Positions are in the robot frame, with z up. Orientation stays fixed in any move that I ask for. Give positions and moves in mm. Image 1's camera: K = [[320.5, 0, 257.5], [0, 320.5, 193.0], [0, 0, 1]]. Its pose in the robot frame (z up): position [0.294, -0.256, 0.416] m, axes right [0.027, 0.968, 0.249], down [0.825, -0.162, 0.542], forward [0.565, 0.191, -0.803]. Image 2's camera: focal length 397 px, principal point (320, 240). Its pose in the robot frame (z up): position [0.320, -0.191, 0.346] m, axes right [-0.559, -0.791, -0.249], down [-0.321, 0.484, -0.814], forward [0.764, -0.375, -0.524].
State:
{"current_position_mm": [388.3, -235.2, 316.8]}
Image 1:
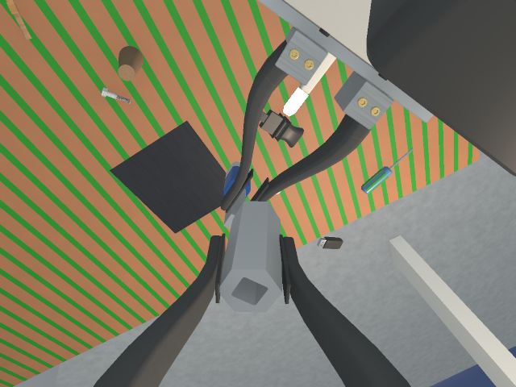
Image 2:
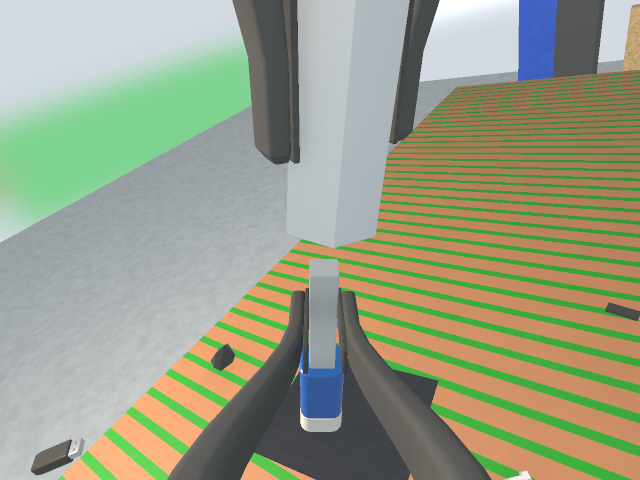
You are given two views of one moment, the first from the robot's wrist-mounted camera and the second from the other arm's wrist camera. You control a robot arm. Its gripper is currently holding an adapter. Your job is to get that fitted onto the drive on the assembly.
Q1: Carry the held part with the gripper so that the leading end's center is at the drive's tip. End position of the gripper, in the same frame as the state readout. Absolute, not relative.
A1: [412.3, -242.0, 288.0]
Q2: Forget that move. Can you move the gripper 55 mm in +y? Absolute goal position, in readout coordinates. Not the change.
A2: [388.3, -180.2, 316.8]
